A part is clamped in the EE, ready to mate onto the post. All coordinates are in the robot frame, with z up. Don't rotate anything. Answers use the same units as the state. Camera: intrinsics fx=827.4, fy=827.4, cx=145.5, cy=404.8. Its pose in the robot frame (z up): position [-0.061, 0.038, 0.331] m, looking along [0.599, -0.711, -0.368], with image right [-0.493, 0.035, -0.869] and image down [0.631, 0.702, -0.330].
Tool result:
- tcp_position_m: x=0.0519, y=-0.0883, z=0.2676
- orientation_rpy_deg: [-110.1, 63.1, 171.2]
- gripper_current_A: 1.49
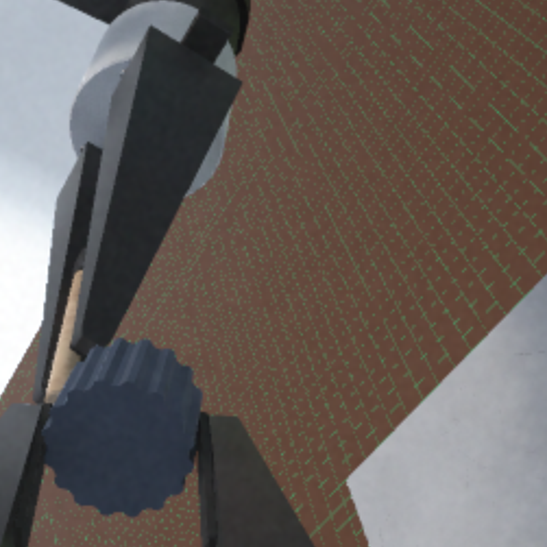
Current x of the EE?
0.0519 m
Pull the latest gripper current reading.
1.49 A
